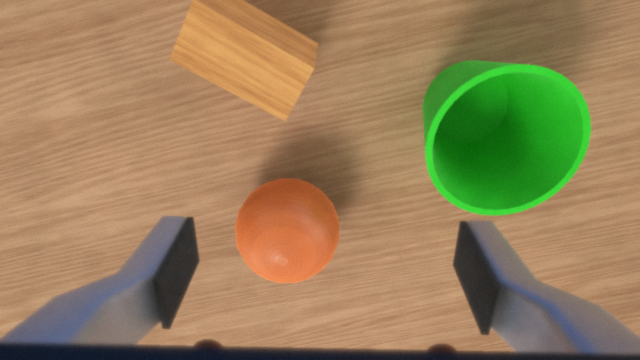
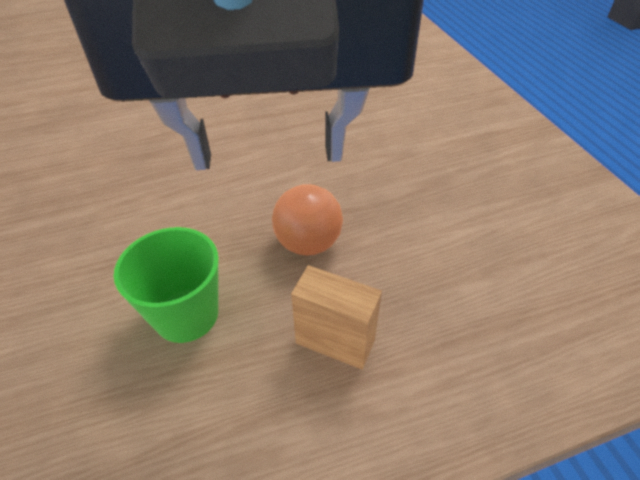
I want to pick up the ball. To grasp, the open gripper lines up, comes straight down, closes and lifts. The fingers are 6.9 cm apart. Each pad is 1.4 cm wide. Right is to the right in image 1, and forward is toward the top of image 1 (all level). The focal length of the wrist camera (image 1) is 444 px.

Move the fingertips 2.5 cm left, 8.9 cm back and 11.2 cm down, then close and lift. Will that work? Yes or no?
No

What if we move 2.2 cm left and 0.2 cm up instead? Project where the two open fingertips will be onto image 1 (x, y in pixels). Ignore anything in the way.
(111, 241) and (371, 245)

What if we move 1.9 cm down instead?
(214, 204) and (440, 207)

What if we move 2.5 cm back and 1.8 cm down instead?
(220, 272) and (431, 275)

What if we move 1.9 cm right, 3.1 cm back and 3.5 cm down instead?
(283, 258) and (471, 261)
